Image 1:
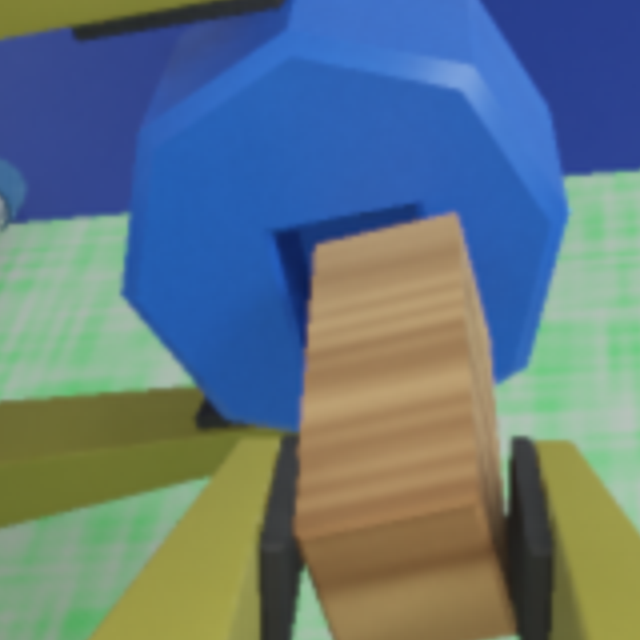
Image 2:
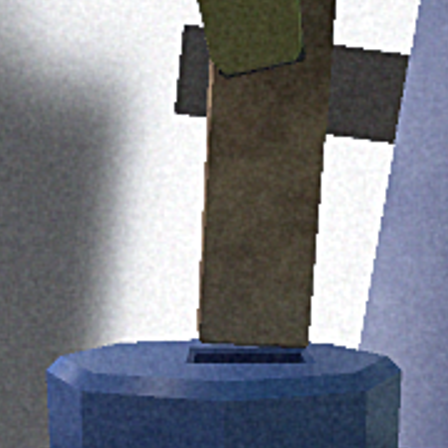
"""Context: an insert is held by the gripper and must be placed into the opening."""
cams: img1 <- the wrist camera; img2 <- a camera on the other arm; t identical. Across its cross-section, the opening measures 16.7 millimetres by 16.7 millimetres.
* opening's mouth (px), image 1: (359, 289)
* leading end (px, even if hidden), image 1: (403, 288)
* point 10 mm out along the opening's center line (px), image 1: (356, 328)
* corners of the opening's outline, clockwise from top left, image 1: (271, 237), (416, 210), (444, 340), (305, 364)
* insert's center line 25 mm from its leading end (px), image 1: (405, 407)
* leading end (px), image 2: (249, 340)
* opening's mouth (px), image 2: (249, 354)
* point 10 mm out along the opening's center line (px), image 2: (249, 287)
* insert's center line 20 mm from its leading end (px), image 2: (258, 206)
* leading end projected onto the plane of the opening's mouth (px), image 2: (249, 350)
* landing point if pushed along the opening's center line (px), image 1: (403, 282)
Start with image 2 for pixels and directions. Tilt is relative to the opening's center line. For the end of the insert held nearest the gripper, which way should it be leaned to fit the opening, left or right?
left
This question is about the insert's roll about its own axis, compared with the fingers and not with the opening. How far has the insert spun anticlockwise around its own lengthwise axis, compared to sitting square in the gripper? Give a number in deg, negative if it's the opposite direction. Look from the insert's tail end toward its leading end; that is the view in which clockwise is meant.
14.8
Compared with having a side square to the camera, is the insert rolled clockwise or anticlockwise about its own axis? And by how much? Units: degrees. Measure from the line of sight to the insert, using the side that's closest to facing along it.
anticlockwise, 4.8 degrees
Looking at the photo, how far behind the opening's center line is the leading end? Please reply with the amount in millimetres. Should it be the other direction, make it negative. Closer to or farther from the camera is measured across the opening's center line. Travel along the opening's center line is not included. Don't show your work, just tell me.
5.2
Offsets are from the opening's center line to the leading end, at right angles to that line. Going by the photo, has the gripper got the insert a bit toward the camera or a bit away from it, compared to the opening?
A bit away from the camera, 5.2 mm.
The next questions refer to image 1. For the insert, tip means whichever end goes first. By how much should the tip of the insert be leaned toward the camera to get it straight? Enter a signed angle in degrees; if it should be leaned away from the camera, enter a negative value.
-3.2°
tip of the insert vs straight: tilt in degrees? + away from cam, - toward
-3.2°
